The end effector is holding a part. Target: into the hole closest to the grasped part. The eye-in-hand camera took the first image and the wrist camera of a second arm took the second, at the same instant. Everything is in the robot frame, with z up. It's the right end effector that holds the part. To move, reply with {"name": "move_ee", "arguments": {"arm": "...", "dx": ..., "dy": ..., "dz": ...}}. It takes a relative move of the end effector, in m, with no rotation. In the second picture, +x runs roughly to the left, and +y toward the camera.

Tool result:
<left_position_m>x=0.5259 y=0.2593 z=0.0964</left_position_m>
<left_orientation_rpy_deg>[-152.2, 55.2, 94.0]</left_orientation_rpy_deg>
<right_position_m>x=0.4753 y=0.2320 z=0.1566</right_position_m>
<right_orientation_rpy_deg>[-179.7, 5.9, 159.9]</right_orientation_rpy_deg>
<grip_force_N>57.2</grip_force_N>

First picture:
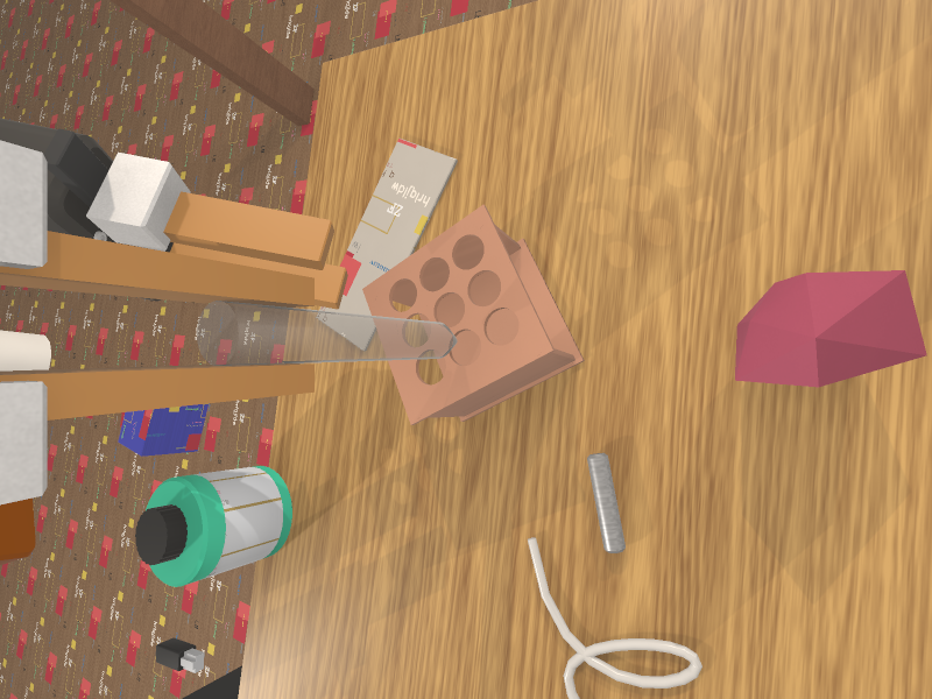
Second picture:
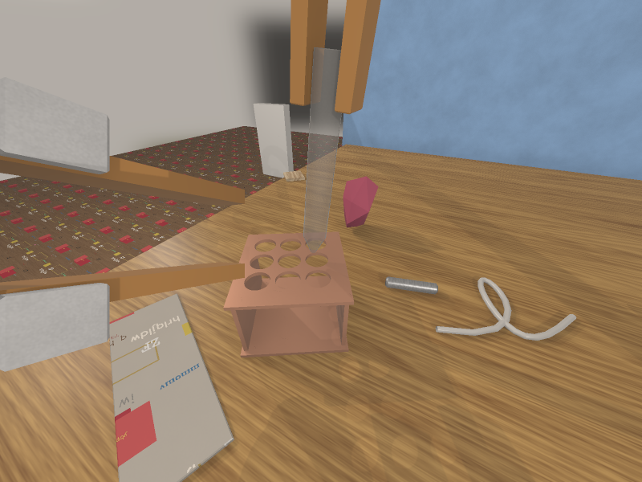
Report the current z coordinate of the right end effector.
0.1566 m
